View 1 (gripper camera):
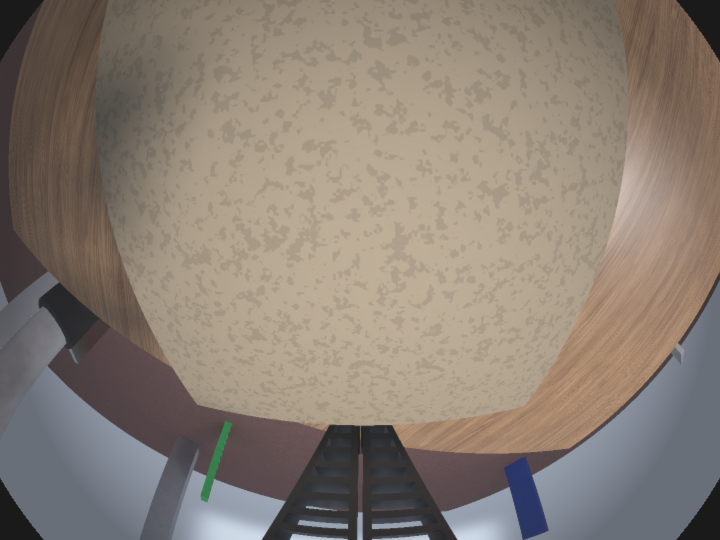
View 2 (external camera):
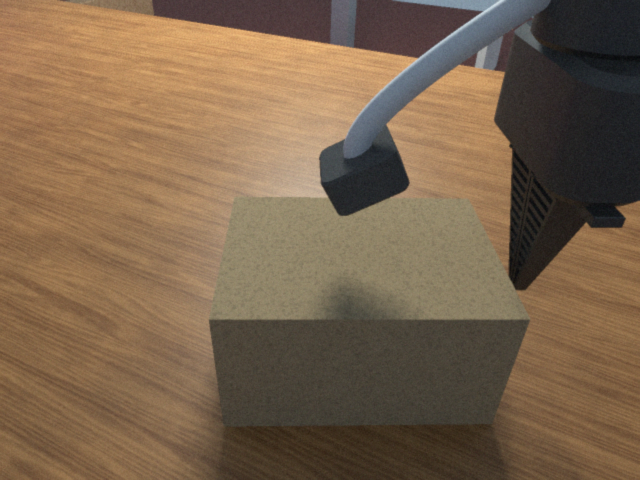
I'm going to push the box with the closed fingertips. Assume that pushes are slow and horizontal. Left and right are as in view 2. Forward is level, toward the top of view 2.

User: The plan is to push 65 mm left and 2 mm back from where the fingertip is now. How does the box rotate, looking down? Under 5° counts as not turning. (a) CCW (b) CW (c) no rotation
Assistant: c
